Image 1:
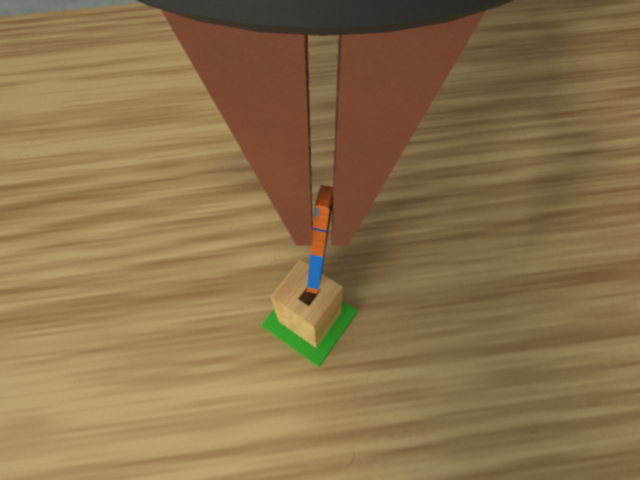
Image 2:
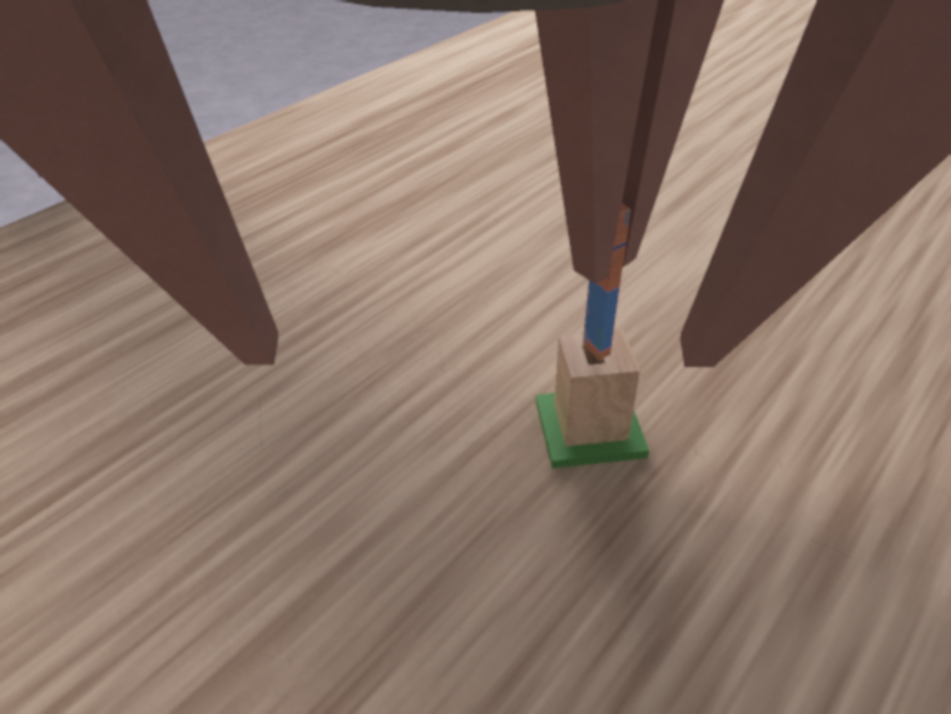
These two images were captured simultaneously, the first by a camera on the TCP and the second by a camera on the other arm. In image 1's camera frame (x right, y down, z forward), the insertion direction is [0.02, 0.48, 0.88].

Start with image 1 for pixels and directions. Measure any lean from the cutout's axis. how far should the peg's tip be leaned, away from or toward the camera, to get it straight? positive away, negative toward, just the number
+4°
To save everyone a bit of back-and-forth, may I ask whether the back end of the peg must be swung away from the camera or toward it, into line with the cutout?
Toward
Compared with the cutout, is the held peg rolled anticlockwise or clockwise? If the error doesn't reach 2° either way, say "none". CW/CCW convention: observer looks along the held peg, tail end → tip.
anticlockwise
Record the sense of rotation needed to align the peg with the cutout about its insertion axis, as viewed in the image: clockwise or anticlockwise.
clockwise
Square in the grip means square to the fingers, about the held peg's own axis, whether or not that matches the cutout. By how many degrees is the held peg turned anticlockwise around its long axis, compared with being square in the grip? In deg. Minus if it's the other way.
-12
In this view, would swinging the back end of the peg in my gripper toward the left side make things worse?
No
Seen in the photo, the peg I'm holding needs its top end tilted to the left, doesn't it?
Yes
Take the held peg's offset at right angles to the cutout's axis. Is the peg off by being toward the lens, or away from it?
Away from the lens, 2.4 mm.
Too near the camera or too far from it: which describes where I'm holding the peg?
Too far from it.
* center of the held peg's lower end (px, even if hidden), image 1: [314, 283]
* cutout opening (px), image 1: [310, 293]
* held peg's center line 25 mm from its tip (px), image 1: [317, 254]
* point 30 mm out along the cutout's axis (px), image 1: [307, 264]
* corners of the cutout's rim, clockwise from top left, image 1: [312, 280], [323, 287], [308, 306], [297, 298]
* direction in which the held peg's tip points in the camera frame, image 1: [-0.07, 0.54, 0.84]
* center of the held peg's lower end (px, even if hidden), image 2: [596, 349]
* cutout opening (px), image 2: [593, 354]
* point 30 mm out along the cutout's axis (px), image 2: [600, 285]
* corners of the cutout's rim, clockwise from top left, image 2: [581, 344], [598, 343], [605, 363], [588, 365]
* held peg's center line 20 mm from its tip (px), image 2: [601, 308]
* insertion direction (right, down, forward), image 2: [0.03, 0.74, 0.67]
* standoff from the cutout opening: 4.8 mm
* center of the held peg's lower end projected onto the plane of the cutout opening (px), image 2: [595, 360]
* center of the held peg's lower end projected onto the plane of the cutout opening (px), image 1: [314, 287]
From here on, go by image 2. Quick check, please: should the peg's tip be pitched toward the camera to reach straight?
Yes
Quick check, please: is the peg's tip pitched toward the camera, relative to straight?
No
